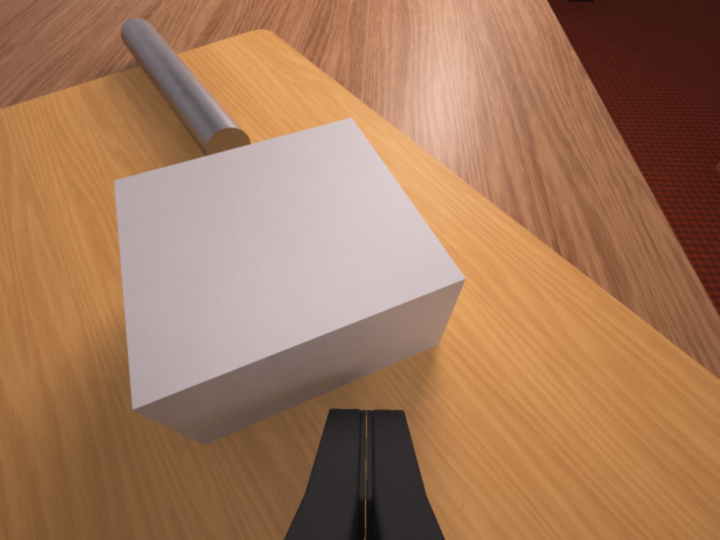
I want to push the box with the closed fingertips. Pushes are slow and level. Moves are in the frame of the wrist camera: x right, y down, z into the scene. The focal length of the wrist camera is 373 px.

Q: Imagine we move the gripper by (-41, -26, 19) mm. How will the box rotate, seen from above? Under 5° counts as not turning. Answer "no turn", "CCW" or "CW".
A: CW

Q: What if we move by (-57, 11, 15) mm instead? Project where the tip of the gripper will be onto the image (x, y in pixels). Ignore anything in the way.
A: (178, 455)

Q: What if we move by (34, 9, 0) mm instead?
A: (494, 472)

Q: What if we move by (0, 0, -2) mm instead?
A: (366, 442)

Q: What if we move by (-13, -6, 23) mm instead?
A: (326, 390)

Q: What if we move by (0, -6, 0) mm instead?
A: (366, 417)

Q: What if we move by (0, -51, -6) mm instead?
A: (366, 246)
